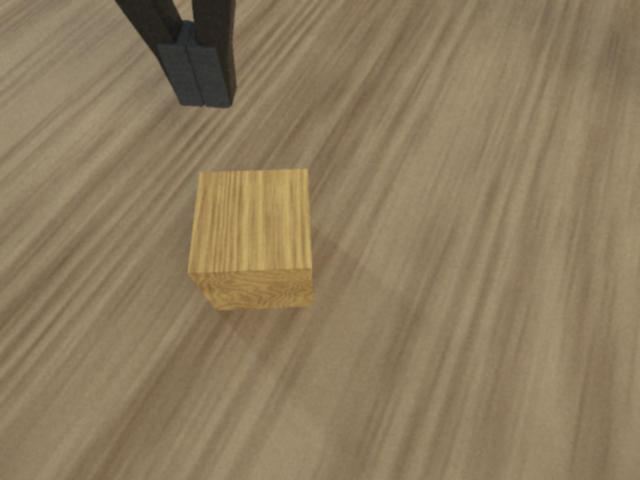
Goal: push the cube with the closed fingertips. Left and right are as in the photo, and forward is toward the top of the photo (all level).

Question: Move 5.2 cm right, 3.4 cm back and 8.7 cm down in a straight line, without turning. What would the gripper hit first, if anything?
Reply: The cube
